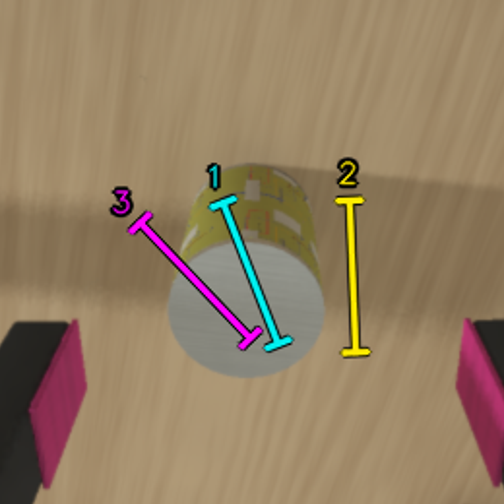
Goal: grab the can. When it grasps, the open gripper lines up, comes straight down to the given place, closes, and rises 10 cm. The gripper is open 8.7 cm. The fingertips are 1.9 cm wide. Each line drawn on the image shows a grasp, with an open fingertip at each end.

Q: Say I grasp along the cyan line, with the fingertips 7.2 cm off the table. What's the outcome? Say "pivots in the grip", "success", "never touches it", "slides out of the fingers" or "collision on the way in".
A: success
